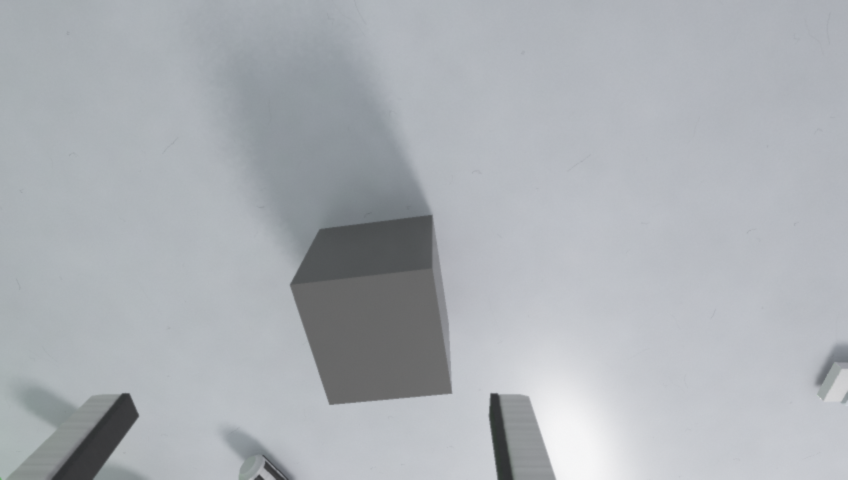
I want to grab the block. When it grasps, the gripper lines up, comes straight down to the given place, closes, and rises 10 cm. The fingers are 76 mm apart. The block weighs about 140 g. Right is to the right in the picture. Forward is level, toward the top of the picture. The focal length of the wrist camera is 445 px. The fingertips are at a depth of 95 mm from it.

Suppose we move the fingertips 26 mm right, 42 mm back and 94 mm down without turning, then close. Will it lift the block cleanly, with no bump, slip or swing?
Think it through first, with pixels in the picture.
Open fingertips: (346, 308) and (517, 308)
Their height above the table: 21 mm
Way in: a finger hits the block at (333, 355).
Answer: No.

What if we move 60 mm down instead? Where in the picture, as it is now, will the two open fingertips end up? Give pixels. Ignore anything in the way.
(242, 264) and (468, 262)

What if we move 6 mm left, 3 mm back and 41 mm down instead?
(198, 305) and (451, 304)

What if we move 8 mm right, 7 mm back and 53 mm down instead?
(263, 294) and (495, 292)

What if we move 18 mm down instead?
(177, 348) and (481, 348)
